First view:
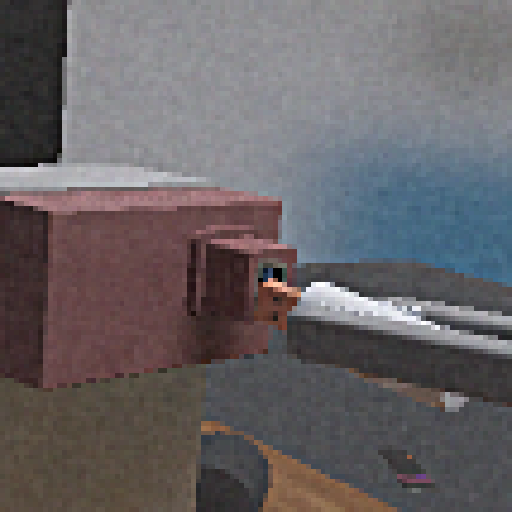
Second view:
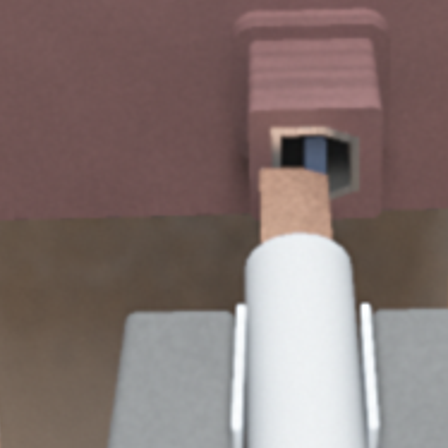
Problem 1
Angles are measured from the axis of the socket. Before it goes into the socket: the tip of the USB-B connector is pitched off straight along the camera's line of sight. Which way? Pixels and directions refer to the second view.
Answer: Toward the lens
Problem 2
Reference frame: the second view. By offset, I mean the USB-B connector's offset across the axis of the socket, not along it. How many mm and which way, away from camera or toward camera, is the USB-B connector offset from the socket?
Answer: 2.4 mm away from the camera.
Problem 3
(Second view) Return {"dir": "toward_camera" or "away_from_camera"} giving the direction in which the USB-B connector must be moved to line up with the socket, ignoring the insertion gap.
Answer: {"dir": "toward_camera"}
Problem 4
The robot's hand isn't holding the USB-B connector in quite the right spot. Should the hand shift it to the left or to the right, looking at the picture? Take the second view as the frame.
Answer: It should shift it to the right.
